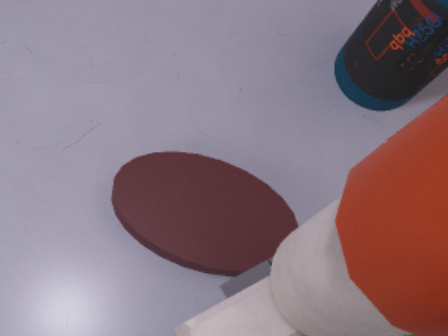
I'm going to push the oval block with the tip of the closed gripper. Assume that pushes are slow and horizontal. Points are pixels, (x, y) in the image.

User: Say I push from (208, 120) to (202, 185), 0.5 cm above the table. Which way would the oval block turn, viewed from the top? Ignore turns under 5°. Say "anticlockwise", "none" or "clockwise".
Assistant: none
